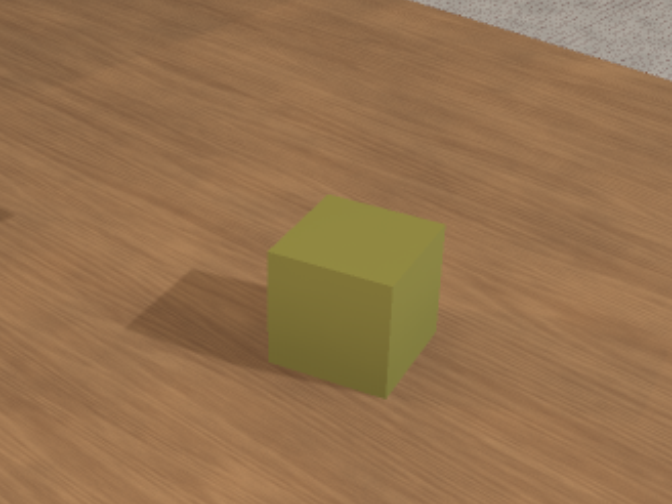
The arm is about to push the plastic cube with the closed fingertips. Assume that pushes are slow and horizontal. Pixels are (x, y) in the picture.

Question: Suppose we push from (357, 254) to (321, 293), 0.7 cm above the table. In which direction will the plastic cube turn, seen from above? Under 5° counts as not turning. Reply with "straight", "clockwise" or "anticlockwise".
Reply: anticlockwise
